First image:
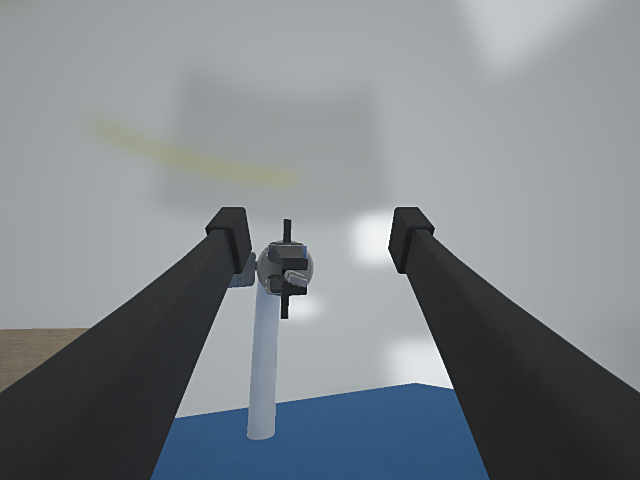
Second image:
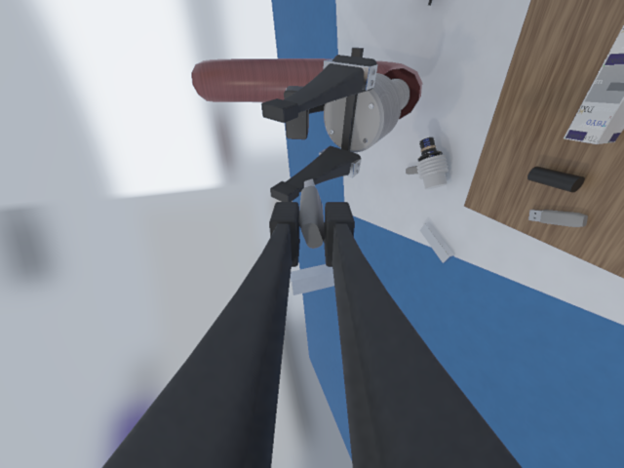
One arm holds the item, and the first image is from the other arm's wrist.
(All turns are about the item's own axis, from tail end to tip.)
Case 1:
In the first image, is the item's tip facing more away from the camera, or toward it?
Toward
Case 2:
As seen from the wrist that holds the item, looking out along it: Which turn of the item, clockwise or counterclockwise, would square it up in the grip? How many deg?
Clockwise, 19 degrees
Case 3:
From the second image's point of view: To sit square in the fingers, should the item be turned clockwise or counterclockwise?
Clockwise
